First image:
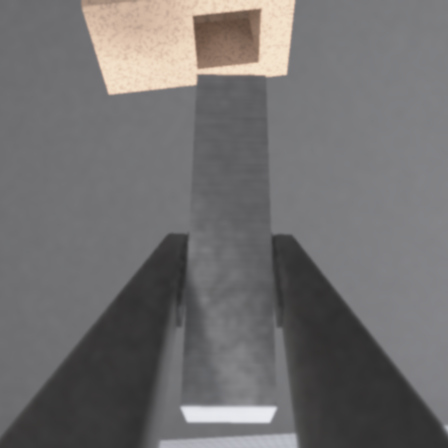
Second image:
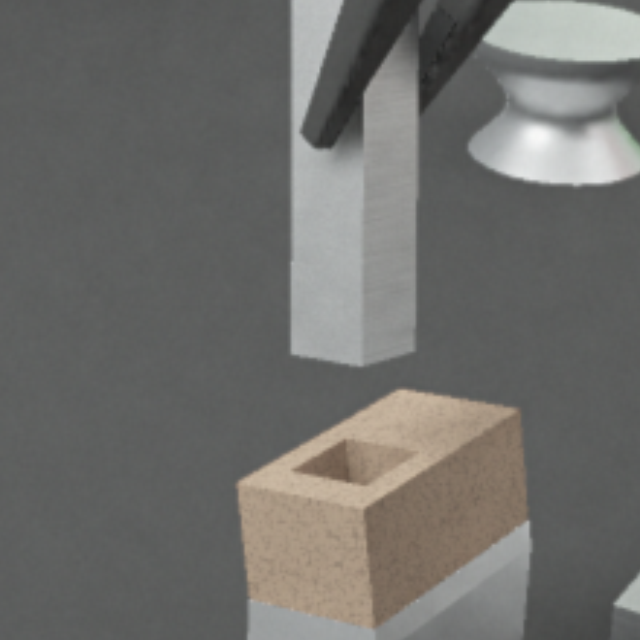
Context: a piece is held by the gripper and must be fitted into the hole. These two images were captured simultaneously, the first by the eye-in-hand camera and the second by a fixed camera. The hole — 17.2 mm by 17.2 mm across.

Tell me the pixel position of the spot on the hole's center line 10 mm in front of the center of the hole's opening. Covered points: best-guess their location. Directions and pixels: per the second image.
(350, 410)

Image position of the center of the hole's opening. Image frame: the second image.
(355, 461)

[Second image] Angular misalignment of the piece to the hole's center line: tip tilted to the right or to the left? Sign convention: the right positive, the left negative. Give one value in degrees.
-6

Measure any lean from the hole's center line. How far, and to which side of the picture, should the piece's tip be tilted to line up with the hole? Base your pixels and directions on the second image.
6° to the right

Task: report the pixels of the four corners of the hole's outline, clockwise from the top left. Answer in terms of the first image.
(192, 15), (261, 8), (258, 62), (197, 69)

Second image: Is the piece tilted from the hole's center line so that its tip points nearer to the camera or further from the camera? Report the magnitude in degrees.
6° nearer

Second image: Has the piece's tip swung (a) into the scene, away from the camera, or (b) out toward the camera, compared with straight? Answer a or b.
b

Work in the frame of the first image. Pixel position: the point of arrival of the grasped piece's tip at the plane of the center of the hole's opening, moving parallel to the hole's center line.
(220, 40)

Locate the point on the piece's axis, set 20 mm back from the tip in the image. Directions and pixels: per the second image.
(354, 243)

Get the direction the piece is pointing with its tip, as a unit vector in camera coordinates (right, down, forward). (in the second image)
[-0.01, 0.99, 0.14]

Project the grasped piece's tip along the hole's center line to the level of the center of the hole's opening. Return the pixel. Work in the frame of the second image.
(363, 458)

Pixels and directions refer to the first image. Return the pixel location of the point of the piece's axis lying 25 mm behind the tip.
(230, 184)

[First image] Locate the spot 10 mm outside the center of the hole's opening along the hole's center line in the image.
(233, 68)

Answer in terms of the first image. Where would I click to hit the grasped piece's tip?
(231, 99)

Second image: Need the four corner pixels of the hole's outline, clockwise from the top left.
(289, 471), (345, 438), (421, 452), (366, 486)

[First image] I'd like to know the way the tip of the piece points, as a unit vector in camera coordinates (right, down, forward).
[0.00, -0.90, 0.44]

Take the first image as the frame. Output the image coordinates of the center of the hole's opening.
(227, 40)

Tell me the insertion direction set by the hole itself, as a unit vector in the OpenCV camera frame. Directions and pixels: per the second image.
[0.08, 0.96, 0.26]

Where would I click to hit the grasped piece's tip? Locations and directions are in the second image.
(353, 352)

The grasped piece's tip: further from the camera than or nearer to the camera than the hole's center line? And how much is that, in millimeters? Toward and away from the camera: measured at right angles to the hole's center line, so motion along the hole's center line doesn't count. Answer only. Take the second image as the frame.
1.3 mm further

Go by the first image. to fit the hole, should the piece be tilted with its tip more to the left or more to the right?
left

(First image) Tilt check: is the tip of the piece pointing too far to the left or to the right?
right
